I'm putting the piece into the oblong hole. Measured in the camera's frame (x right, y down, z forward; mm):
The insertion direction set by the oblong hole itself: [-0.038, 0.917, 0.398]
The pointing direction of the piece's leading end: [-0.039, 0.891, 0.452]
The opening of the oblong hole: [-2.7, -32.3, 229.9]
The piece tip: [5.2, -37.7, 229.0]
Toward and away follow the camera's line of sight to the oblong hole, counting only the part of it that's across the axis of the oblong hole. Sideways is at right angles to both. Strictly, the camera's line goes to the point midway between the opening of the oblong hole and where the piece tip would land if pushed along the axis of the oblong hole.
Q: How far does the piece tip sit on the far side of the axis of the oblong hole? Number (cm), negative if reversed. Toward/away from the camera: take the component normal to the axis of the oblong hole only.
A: 0.1
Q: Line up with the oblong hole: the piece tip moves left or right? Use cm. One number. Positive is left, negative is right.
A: 0.8
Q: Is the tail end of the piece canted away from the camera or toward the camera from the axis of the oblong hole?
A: toward
